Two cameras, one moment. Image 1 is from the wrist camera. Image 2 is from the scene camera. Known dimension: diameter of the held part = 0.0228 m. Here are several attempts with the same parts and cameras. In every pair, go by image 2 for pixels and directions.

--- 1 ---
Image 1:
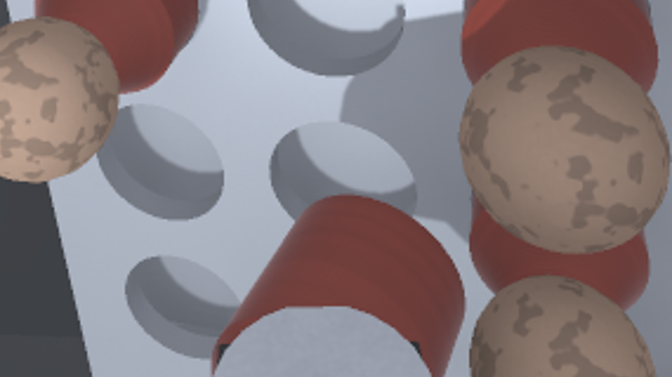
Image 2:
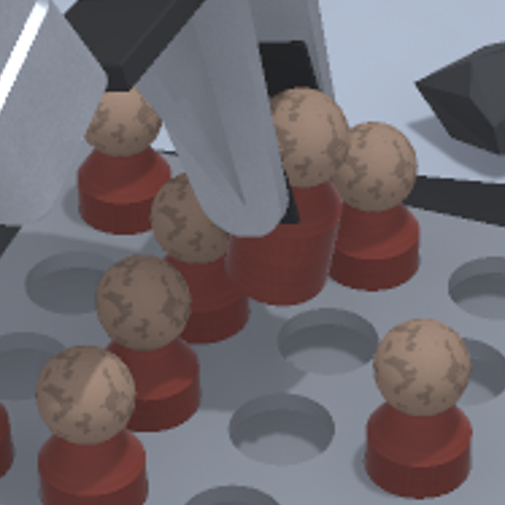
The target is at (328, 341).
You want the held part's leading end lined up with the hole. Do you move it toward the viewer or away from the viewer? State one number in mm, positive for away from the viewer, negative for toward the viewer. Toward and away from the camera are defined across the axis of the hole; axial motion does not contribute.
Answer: 3.6
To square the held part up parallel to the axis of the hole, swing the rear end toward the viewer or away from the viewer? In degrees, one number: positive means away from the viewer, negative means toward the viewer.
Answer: 7
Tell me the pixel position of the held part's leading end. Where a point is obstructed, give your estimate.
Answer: (276, 269)
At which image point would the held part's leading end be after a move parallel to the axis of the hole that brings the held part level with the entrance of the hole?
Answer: (277, 351)
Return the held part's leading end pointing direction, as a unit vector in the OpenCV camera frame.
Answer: [-0.16, 0.61, 0.78]

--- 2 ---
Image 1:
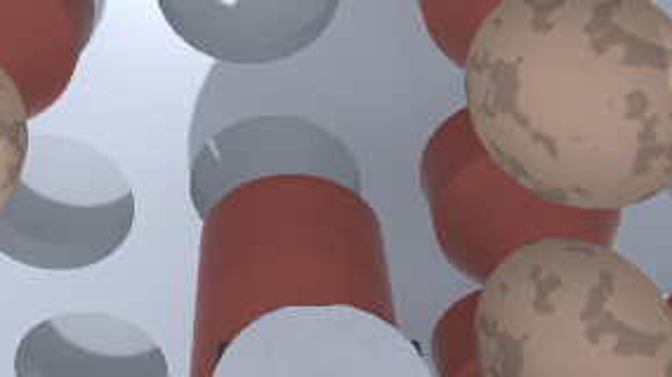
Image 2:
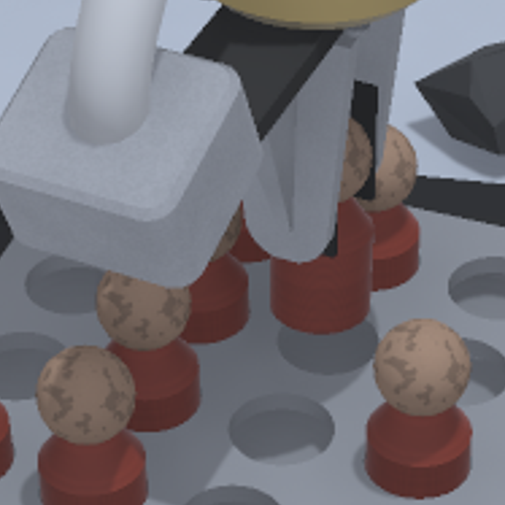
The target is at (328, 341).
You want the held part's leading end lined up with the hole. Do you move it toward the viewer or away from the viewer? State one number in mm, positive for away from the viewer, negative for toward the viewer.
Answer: -0.7
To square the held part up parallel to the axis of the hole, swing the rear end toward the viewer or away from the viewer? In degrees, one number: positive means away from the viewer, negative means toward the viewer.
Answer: -4
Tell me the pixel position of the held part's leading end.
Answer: (319, 305)
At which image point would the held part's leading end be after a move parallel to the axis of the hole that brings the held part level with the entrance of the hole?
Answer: (319, 339)
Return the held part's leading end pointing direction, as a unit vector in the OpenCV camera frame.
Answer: [-0.04, 0.75, 0.66]
